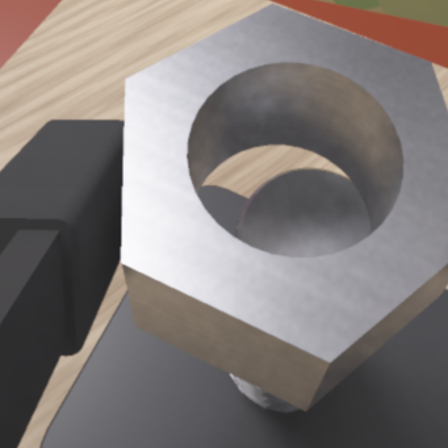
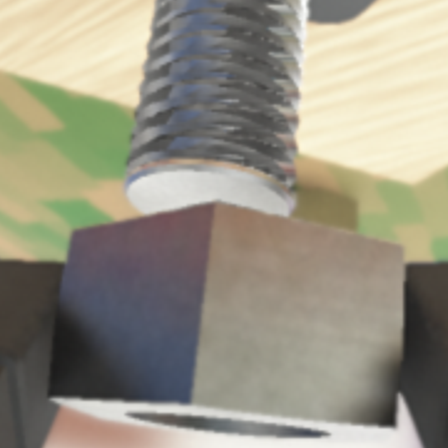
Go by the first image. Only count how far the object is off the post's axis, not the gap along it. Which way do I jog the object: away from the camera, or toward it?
away
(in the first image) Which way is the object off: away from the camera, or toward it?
toward
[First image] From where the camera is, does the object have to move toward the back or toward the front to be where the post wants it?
back
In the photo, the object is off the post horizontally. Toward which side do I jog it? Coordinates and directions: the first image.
The right side
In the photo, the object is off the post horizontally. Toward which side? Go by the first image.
The left side
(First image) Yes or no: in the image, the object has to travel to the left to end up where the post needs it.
No
